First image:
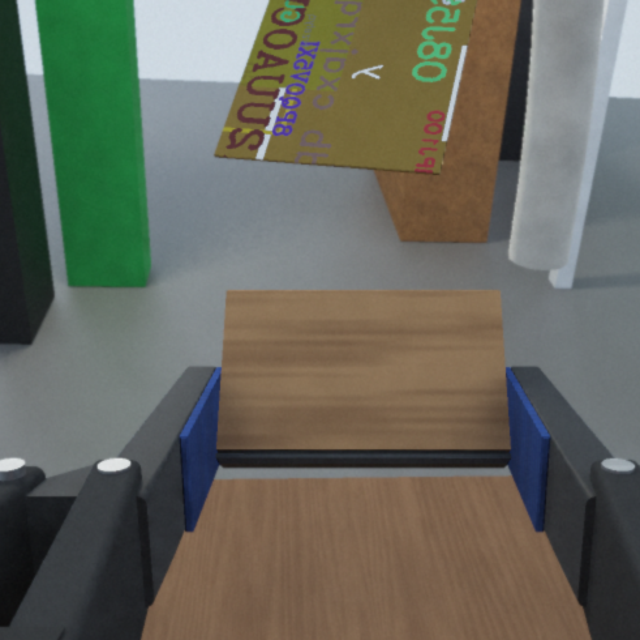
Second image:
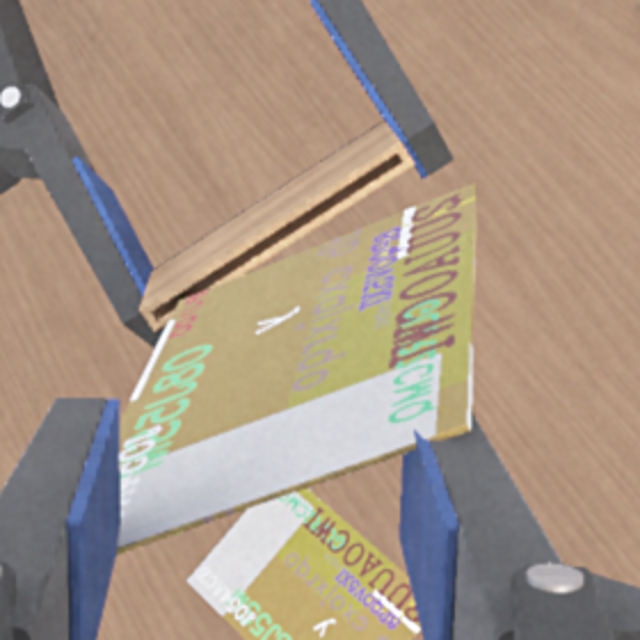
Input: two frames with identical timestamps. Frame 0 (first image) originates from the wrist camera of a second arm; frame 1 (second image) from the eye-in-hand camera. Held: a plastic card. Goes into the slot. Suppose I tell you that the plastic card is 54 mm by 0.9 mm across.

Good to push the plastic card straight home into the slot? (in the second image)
No. Swing the plastic card's tail end 8° to the right and 10° toward the top of the picture, pivoting on its tip. Twist it 8° anticlockwise, as seen from its tail end. Shift the plastic card 8 mm to the left and 5 mm toward the bottom of the picture. Then slide it straight in.
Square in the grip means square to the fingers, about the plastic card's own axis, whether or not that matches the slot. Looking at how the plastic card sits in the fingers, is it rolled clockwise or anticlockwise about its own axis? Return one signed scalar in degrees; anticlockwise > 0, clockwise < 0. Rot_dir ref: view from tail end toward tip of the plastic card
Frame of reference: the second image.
+26
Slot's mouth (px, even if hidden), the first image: (363, 294)
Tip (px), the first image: (323, 165)
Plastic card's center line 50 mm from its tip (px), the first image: (368, 10)
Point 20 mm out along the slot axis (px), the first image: (363, 214)
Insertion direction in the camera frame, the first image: [0.00, 0.93, -0.37]
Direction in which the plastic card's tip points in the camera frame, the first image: [-0.21, 0.88, -0.42]
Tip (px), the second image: (324, 245)
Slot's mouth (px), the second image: (275, 238)
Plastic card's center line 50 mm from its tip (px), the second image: (287, 372)
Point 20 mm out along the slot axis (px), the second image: (277, 258)
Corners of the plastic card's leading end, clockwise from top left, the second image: (186, 297), (467, 185), (469, 190), (189, 302)
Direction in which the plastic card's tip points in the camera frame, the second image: [0.11, -0.41, 0.90]
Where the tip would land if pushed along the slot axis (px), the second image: (316, 212)
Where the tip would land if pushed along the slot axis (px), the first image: (321, 295)
